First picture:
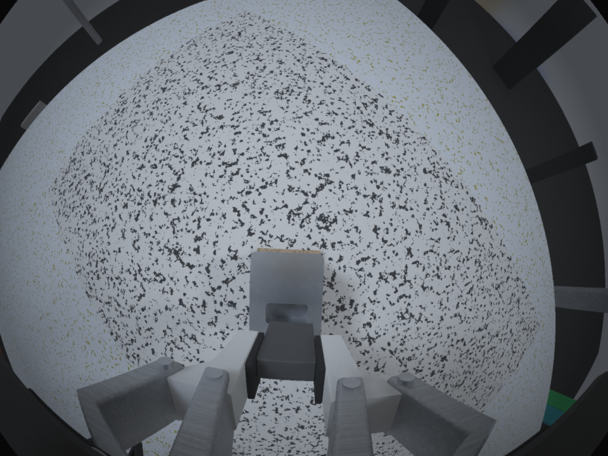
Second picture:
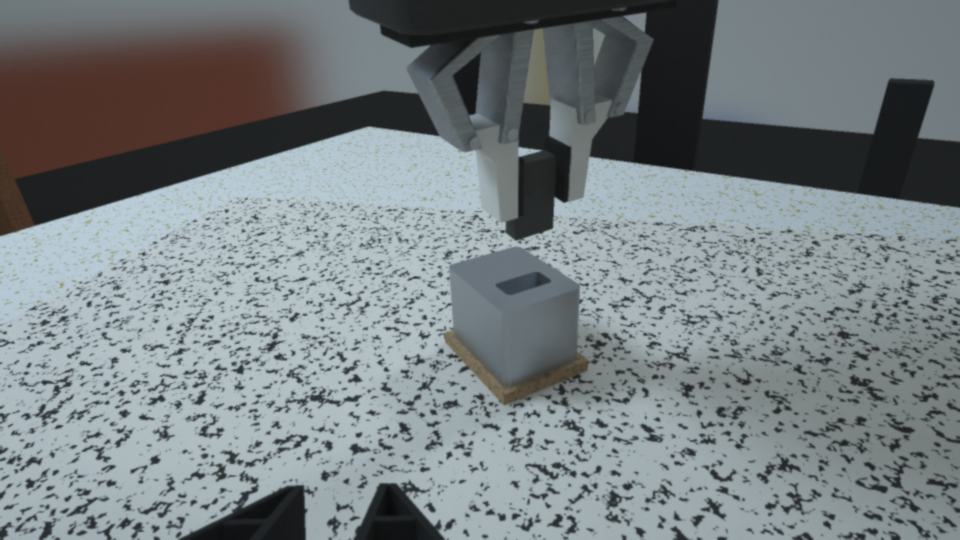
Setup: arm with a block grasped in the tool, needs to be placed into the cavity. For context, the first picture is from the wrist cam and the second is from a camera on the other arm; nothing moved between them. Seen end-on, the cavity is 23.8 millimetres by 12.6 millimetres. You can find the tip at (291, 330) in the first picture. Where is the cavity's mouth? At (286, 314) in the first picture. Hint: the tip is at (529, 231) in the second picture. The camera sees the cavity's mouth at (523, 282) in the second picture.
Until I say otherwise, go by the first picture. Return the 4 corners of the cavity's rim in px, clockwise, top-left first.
(265, 302), (308, 304), (307, 325), (265, 323)
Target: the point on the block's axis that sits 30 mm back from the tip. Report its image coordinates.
(286, 365)
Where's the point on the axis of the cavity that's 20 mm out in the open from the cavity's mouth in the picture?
(285, 325)
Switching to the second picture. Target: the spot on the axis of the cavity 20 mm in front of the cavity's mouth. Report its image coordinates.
(523, 242)
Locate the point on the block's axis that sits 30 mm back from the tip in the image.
(530, 166)
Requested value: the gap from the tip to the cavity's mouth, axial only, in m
0.0248 m
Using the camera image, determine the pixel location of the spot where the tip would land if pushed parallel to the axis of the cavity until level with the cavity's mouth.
(529, 282)
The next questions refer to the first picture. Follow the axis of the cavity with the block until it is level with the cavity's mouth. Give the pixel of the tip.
(291, 316)
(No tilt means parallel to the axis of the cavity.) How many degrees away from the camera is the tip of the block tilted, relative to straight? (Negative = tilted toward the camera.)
-6°
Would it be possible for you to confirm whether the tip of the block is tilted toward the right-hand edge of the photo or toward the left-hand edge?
It is tilted toward the right-hand edge.
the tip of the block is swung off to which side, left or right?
right
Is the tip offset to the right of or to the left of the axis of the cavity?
right
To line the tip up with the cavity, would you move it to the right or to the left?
left
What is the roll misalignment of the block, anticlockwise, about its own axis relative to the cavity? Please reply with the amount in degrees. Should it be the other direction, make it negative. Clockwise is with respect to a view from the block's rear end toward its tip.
0
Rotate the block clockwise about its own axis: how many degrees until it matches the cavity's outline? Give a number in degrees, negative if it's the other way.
0
